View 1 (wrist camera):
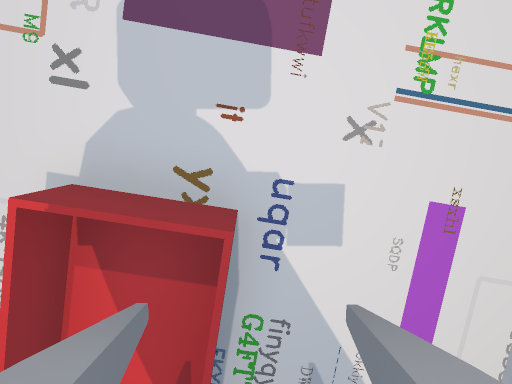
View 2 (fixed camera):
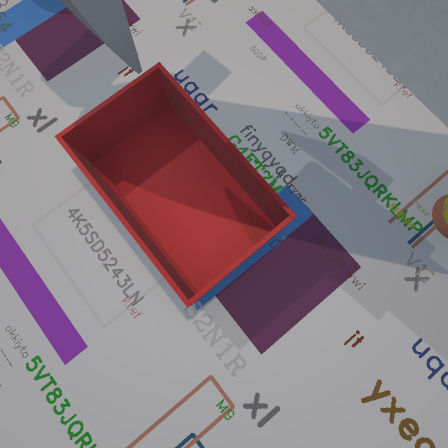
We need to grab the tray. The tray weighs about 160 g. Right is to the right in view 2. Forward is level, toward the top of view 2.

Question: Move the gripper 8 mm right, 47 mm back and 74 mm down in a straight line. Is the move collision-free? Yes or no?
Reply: Yes
